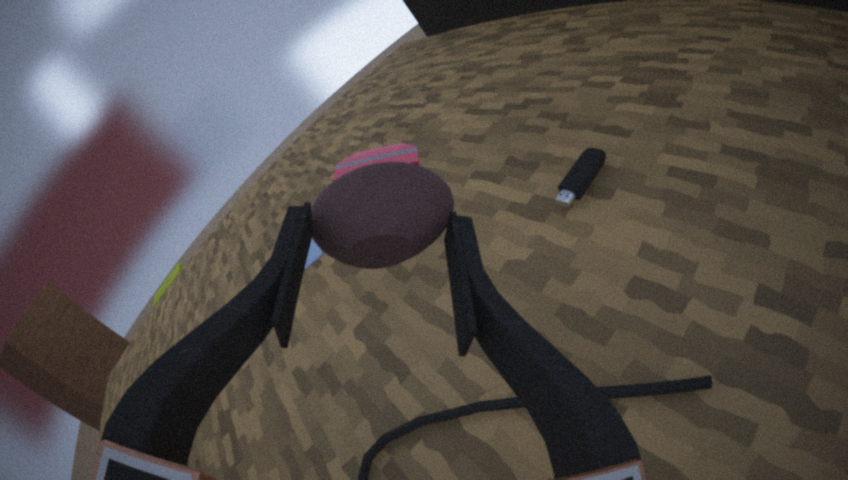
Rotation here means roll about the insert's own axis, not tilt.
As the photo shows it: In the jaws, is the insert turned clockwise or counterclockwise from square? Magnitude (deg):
counterclockwise, 18°
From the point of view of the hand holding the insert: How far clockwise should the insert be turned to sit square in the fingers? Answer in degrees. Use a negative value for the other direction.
18
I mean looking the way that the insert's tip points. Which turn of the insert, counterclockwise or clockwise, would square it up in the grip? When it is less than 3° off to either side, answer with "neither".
clockwise
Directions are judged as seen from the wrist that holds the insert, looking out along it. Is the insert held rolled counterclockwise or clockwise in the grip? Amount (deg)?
counterclockwise, 18°
